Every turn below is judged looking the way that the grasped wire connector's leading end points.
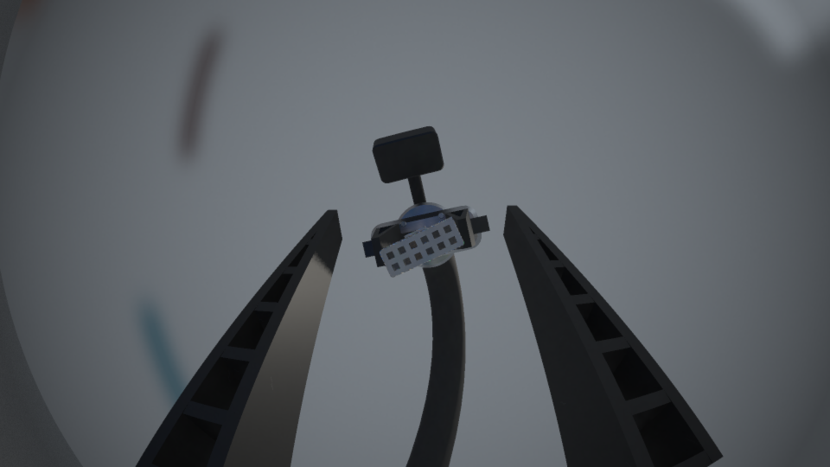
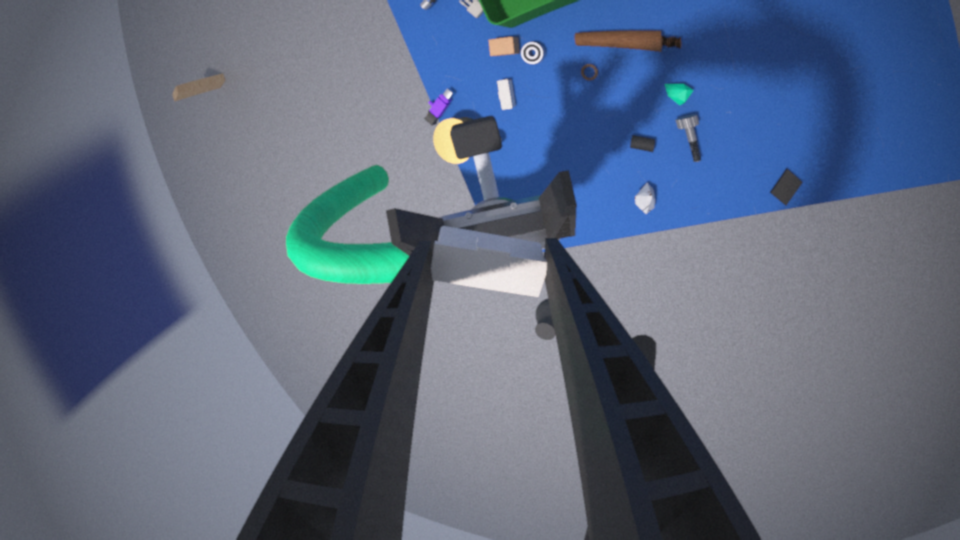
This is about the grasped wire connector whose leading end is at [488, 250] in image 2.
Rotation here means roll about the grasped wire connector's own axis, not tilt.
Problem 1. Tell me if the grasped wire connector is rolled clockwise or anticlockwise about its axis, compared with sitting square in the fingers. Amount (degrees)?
13 degrees clockwise
